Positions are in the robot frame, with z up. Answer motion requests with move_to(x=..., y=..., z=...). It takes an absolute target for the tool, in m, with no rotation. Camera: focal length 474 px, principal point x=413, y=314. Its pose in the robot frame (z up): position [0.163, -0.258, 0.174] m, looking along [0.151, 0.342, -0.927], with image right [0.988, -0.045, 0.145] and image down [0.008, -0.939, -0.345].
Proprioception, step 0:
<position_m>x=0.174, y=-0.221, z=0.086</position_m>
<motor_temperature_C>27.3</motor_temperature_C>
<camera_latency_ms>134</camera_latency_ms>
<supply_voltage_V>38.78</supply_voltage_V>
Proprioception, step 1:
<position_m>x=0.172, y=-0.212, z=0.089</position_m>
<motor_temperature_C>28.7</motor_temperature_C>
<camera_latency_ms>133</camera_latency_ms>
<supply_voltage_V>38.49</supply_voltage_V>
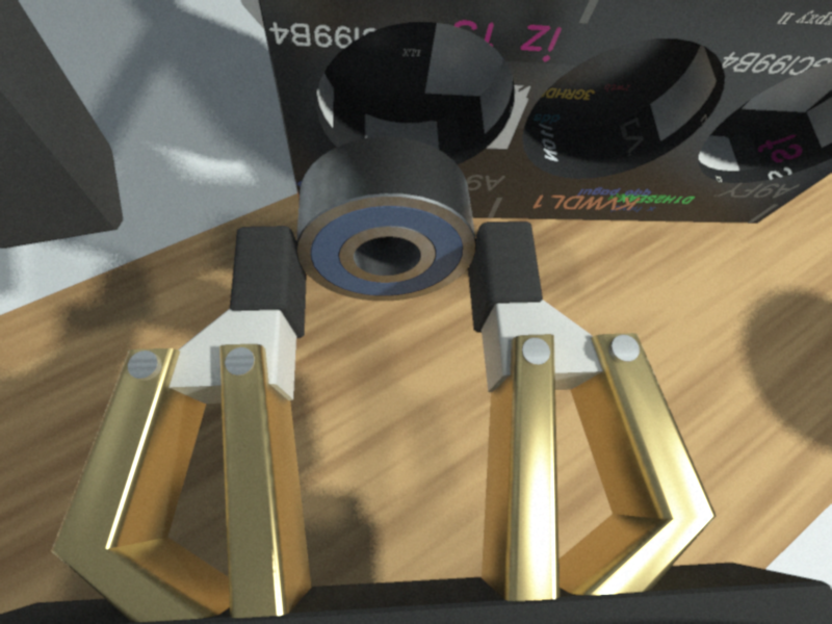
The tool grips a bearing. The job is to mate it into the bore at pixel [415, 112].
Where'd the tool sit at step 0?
x=0.174, y=-0.221, z=0.086
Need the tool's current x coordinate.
0.172 m
